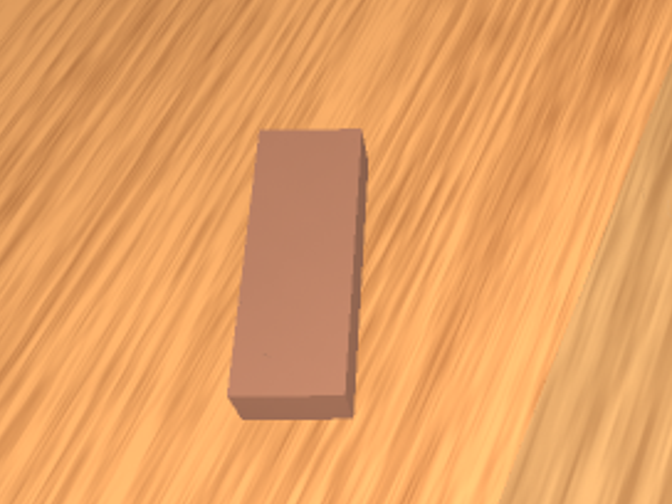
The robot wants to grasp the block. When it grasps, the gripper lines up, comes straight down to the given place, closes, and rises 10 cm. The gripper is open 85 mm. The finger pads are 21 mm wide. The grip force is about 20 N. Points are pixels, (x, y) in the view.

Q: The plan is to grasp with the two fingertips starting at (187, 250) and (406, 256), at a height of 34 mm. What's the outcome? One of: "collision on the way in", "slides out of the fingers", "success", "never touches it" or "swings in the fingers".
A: never touches it
